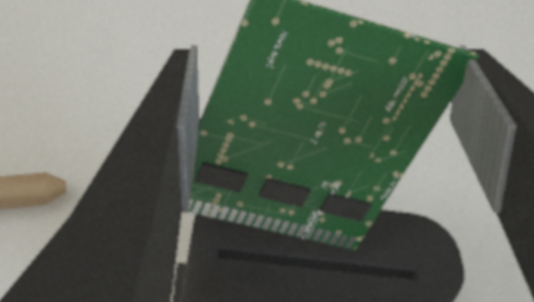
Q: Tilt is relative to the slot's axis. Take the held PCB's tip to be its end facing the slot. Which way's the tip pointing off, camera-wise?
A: Toward the camera.

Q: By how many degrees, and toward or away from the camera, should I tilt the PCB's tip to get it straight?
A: 8 degrees, away from the camera.

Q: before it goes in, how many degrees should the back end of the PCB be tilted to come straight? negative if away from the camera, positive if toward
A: +8°

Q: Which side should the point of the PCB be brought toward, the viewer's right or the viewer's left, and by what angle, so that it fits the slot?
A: The viewer's right, 9°

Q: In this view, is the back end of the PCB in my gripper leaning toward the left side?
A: No

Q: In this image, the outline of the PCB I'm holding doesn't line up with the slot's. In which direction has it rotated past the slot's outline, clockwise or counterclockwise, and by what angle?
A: Counterclockwise, 2°.

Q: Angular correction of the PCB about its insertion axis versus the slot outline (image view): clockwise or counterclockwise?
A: clockwise

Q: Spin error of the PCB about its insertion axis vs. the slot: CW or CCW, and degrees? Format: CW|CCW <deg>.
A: CCW 2

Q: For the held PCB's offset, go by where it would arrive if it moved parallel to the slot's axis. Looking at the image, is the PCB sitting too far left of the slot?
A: Yes
